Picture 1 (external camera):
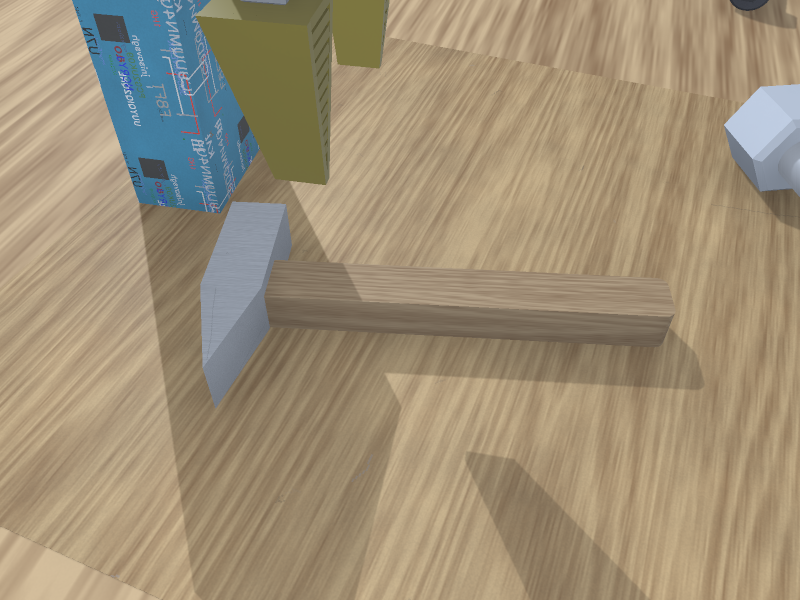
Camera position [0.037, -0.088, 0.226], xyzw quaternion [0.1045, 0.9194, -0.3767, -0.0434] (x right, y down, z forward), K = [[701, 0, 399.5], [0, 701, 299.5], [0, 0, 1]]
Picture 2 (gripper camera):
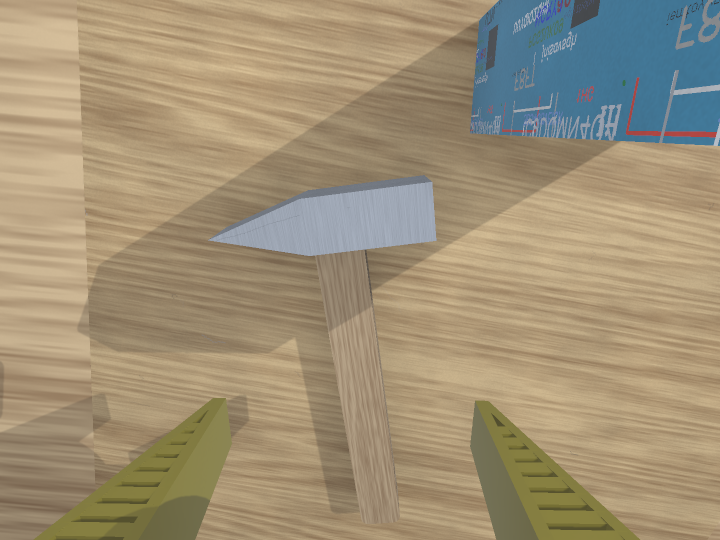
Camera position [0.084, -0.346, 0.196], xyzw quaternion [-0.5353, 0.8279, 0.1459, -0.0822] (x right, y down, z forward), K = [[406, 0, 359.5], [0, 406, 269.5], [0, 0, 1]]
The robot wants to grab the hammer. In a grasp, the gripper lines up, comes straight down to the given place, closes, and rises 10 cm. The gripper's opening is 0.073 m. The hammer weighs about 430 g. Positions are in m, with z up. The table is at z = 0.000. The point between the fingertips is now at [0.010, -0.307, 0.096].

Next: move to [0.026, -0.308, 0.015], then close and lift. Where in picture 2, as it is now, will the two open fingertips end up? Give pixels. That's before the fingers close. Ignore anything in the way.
[271, 279] and [423, 279]

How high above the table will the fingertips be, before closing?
0.015 m

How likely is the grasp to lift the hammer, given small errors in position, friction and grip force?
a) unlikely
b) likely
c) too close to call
b
